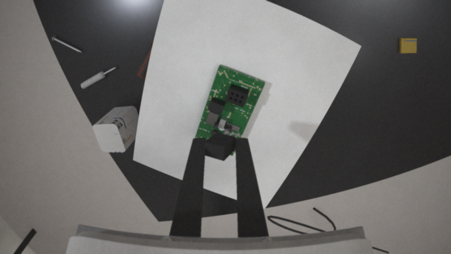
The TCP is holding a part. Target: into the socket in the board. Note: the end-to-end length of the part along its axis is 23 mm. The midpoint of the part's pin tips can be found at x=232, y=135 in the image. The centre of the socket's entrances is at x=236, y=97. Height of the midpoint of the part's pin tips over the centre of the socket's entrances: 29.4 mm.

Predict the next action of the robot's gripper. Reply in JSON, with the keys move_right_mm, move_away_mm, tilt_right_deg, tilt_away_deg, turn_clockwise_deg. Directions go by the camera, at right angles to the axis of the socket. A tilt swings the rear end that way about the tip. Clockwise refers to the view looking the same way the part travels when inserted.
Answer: {"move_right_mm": -3.8, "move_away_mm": -10.9, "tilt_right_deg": 19, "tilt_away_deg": 3, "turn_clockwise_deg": 19}
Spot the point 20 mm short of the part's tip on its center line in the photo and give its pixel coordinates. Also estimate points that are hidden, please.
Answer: x=216, y=149
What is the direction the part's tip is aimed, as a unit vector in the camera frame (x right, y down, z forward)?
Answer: [0.44, -0.33, 0.83]
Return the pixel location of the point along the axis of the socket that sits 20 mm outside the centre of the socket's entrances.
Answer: x=232, y=110
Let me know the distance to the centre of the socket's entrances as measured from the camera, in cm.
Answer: 16.2 cm
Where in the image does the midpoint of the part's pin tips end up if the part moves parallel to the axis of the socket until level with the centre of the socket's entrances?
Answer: x=238, y=113
